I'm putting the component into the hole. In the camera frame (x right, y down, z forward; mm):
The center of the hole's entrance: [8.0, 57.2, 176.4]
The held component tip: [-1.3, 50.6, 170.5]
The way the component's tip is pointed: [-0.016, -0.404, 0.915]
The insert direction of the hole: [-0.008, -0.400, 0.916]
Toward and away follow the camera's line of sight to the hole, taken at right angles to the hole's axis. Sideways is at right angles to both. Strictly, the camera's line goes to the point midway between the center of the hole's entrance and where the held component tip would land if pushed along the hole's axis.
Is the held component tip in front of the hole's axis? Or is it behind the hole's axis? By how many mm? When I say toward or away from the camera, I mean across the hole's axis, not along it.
In front, 8.7 mm
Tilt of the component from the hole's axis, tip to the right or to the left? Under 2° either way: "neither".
neither
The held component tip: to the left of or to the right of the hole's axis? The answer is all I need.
Left
